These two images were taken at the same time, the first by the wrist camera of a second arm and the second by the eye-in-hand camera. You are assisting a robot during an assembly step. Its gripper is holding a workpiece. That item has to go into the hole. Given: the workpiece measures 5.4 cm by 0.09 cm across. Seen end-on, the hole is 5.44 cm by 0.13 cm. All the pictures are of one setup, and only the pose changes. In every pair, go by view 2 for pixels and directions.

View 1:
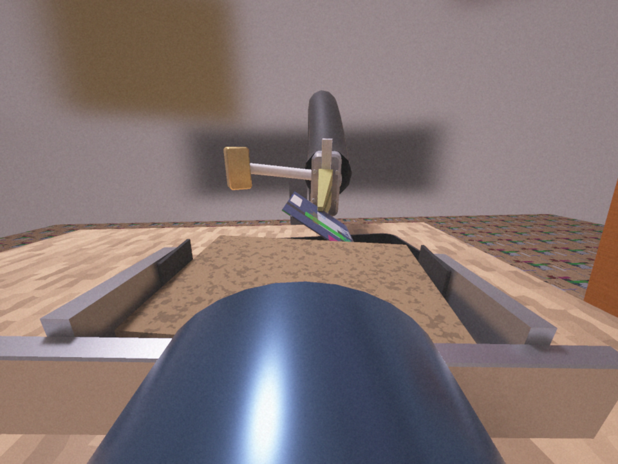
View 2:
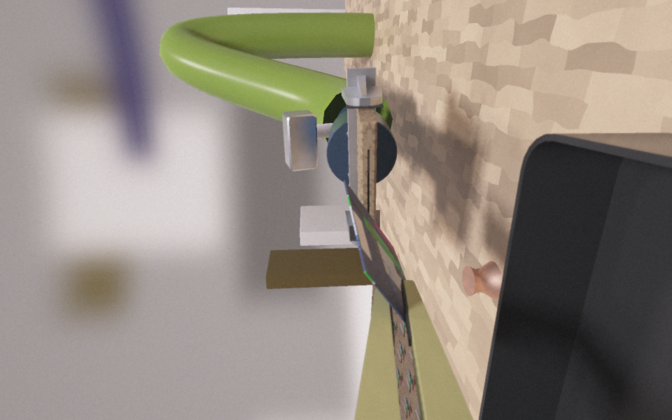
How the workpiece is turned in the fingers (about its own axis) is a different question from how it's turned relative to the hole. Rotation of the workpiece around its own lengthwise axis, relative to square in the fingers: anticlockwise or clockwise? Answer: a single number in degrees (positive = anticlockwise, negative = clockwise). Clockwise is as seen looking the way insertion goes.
+32
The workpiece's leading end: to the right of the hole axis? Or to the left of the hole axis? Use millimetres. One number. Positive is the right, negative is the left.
-1
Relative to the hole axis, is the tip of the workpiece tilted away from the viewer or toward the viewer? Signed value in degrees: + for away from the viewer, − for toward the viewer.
+2
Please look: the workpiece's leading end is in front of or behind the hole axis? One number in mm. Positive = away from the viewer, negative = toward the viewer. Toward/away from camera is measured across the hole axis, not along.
+7
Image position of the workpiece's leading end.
[369, 215]
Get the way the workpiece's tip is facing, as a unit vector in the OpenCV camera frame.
[-0.06, -0.44, 0.90]

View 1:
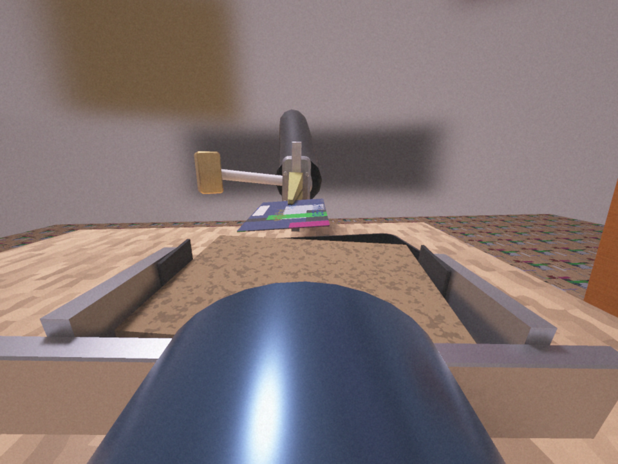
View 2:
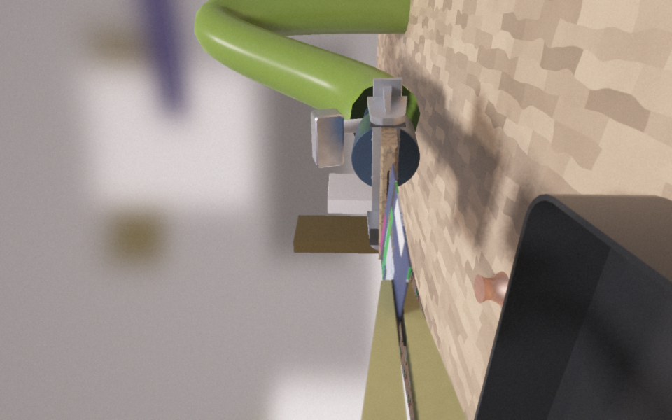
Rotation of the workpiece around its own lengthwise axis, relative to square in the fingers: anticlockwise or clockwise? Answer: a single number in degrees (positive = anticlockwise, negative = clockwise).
-6
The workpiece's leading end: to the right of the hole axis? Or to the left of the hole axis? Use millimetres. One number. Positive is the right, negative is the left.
0
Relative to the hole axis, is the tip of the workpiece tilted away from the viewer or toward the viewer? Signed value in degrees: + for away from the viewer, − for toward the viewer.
+4
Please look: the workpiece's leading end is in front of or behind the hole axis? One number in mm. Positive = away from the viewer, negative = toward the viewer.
-16
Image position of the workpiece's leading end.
[386, 206]
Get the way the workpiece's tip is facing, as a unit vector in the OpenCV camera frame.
[0.06, -0.51, 0.86]
